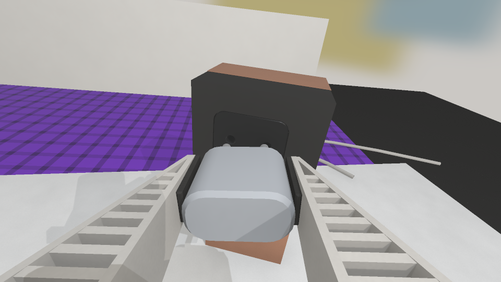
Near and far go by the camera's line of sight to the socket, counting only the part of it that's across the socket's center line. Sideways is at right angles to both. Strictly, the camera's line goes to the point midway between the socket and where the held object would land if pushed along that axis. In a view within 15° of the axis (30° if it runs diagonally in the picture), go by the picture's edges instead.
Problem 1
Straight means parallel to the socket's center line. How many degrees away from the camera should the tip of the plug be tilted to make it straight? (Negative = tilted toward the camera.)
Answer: -7°
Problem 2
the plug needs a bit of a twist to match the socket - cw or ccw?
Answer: cw
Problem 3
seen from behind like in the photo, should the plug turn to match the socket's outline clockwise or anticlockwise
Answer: clockwise
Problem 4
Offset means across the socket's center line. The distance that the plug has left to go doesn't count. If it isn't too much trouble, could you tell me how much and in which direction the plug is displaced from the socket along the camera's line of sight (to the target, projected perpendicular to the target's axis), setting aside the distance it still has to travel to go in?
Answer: 1.6 mm away from the camera
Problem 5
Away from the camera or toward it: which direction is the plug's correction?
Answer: Toward the camera.
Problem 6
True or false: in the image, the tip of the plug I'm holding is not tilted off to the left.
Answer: False
